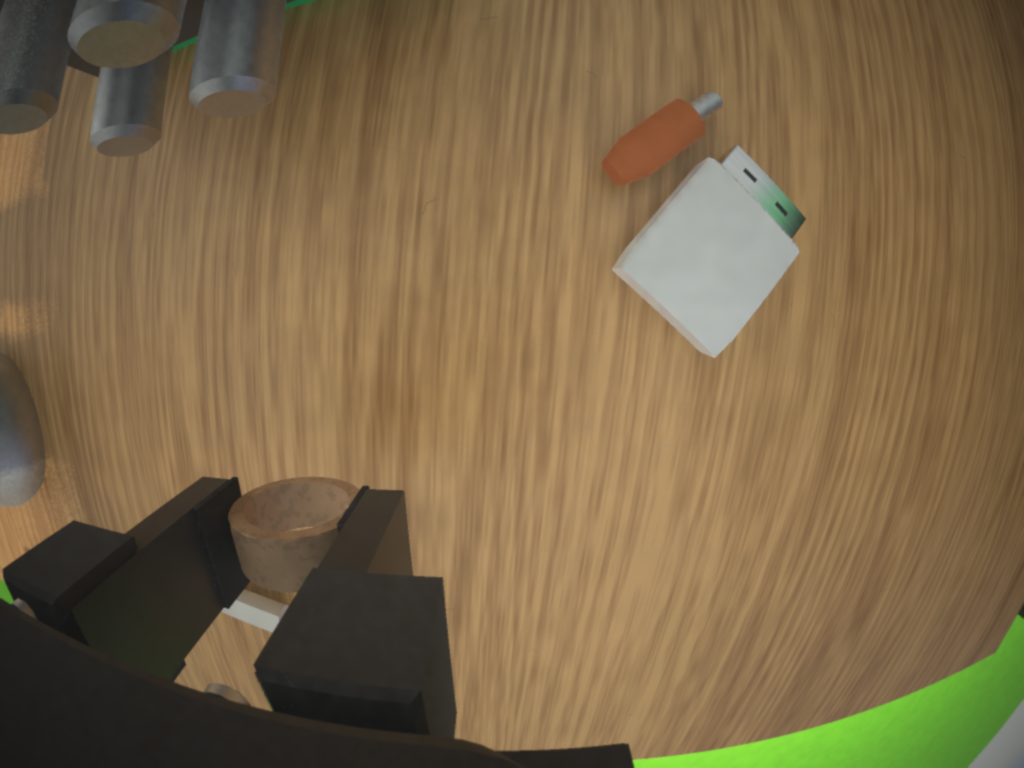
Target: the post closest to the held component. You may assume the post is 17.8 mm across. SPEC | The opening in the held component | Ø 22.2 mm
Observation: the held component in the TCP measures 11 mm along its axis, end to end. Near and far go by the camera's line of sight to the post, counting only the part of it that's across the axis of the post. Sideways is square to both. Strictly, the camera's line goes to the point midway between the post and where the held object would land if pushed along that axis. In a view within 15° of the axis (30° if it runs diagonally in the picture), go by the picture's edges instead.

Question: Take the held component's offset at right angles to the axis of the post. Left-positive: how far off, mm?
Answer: -6 mm
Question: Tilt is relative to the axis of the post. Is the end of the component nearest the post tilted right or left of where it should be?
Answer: right
